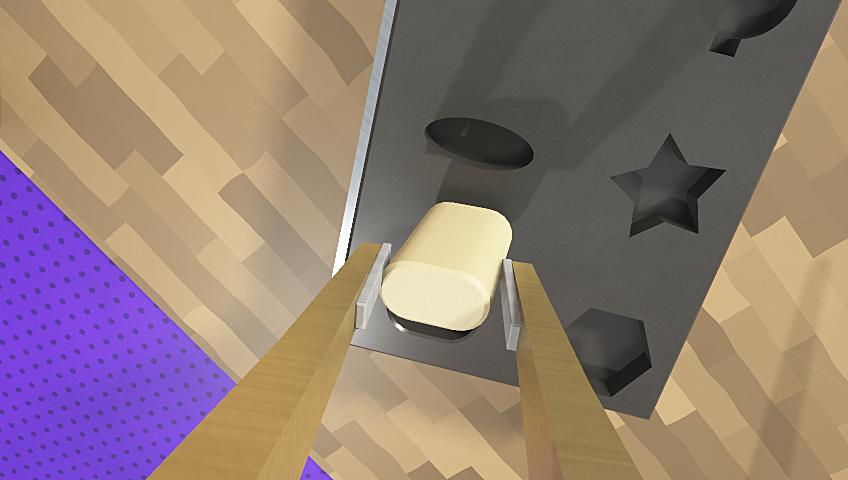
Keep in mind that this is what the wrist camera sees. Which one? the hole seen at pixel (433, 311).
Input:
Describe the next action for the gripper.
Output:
Tilt the held piece's rear end 10° to the right and 5° toward the viewer, pivoting on its tip. Turn it 7° clockwise, as seen from its rear end. Shift the held piece 8.6 mm to the left and 35.8 mm away from the viewer. Then push it straight in.
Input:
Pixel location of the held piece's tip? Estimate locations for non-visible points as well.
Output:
(467, 228)
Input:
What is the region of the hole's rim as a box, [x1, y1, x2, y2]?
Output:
[389, 281, 478, 341]
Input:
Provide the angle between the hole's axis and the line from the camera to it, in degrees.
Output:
27
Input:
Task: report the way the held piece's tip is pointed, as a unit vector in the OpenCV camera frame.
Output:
[0.26, -0.38, 0.89]
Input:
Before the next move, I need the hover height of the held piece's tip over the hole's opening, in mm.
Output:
10.1
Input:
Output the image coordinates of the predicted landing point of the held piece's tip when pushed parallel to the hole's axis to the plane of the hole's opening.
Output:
(468, 219)
